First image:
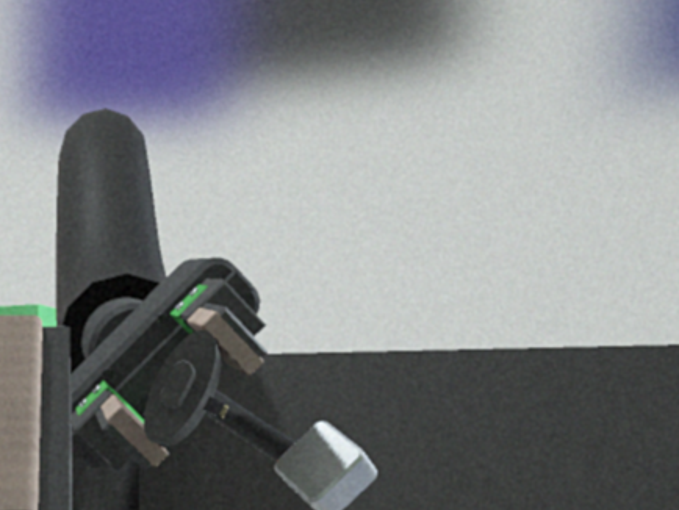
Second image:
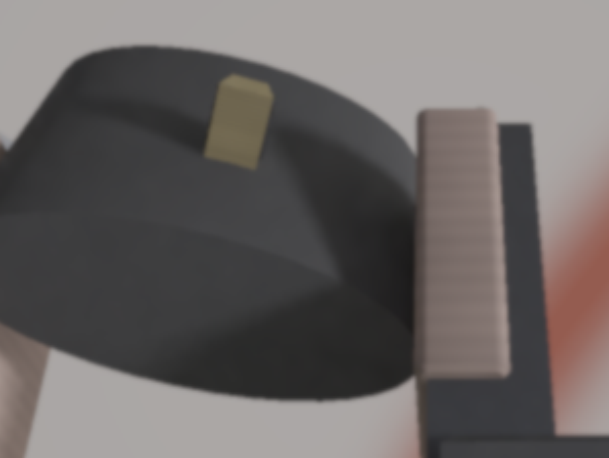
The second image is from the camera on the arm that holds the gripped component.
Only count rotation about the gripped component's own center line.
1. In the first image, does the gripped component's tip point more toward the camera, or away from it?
Toward

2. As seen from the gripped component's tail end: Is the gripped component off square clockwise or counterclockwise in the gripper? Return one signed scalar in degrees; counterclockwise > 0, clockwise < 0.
-19
